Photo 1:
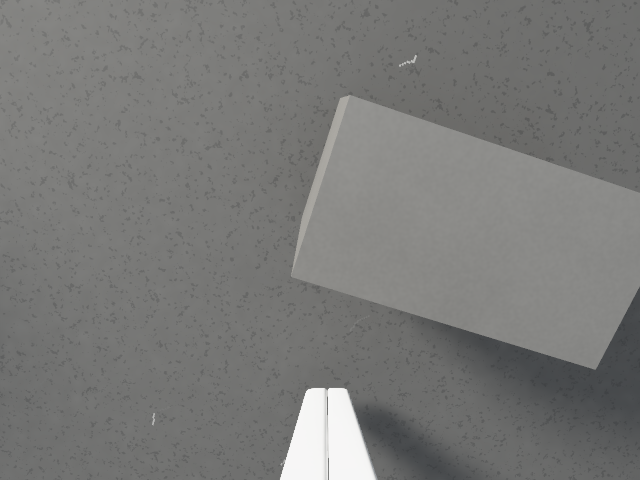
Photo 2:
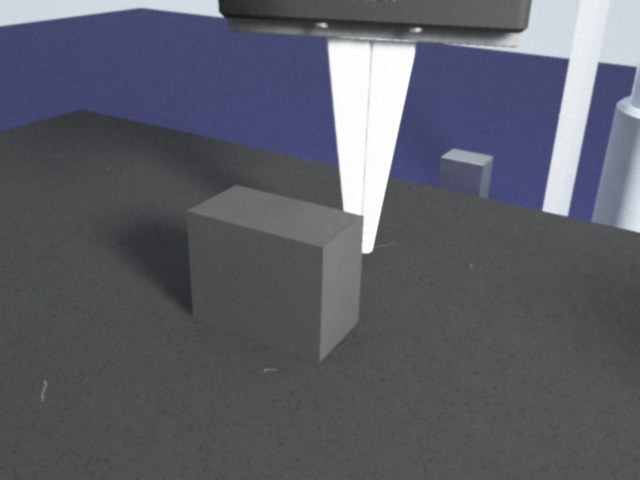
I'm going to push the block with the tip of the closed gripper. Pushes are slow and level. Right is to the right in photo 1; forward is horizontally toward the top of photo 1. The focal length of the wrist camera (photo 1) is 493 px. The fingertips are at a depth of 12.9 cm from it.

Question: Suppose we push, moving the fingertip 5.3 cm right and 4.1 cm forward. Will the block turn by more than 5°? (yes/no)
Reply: yes

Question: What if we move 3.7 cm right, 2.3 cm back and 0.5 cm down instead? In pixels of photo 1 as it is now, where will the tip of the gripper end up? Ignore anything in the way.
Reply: (458, 455)
